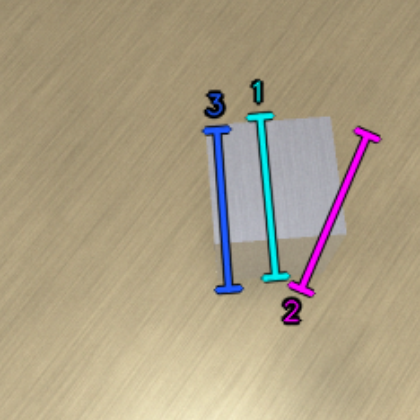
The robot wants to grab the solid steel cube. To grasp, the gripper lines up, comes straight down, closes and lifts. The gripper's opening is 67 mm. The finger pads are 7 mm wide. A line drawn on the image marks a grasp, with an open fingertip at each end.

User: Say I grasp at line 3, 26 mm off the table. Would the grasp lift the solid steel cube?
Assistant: Yes.
